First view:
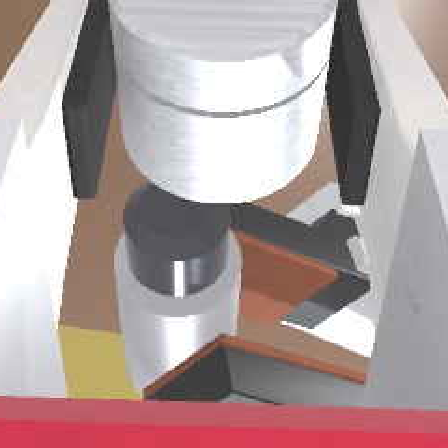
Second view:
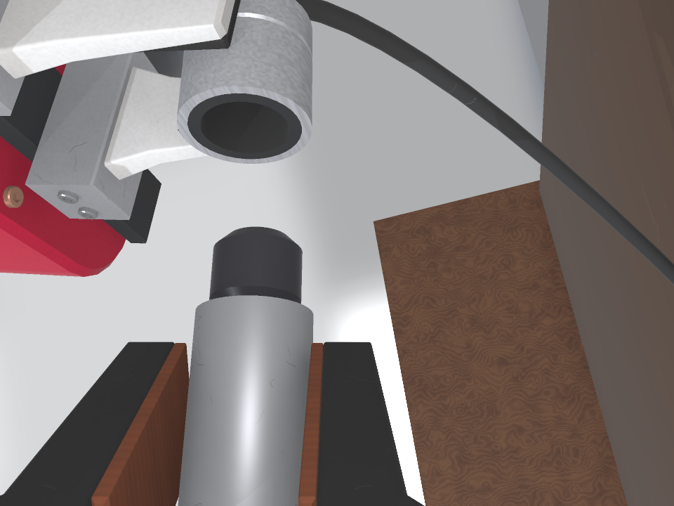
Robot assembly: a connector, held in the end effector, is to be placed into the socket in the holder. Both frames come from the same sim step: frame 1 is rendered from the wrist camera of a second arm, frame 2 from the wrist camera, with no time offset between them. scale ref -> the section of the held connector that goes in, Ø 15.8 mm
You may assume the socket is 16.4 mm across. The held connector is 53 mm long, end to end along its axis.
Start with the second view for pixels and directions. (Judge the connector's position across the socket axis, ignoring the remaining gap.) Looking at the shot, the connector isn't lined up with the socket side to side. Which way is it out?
Right

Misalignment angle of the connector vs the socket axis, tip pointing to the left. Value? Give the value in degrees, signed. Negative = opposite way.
-0.6

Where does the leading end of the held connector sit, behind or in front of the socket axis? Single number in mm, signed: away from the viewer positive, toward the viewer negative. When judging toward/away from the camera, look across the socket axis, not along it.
5.2

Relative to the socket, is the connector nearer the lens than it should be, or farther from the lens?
Farther

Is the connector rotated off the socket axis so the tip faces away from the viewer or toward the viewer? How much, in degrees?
toward, 0.7°

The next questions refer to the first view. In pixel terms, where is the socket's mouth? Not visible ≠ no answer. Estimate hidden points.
[219, 123]

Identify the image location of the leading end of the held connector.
[176, 205]

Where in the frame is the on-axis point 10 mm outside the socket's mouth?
[218, 172]

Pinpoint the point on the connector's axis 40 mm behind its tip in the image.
[179, 339]

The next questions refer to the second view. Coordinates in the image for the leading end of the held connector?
[258, 239]

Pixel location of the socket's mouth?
[245, 128]

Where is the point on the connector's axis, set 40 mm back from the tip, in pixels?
[246, 475]

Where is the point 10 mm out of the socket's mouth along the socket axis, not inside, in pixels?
[242, 176]

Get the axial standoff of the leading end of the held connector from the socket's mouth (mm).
19.9 mm

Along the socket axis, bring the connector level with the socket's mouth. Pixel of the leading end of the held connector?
[262, 145]

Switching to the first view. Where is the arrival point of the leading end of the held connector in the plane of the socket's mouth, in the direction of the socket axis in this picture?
[172, 114]
